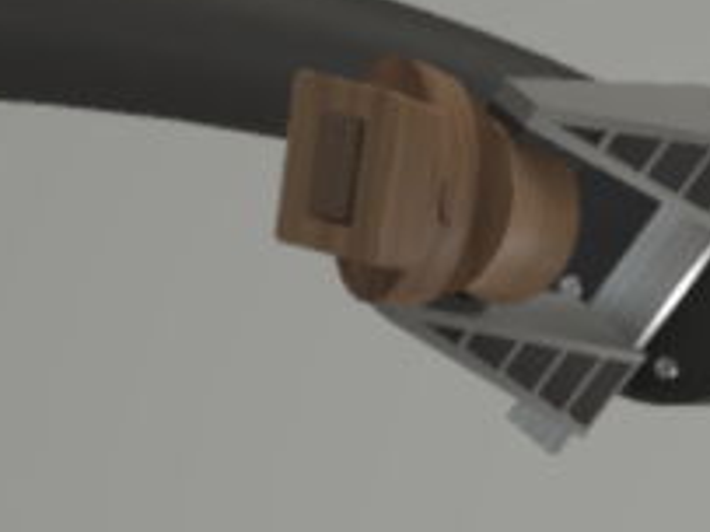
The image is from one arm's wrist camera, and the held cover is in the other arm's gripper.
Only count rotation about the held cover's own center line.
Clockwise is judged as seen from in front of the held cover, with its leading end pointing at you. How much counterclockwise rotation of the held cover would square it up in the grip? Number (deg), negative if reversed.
-26

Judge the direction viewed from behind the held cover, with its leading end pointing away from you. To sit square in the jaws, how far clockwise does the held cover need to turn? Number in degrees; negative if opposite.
-26

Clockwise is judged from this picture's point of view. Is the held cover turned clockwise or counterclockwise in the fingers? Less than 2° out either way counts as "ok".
Counterclockwise
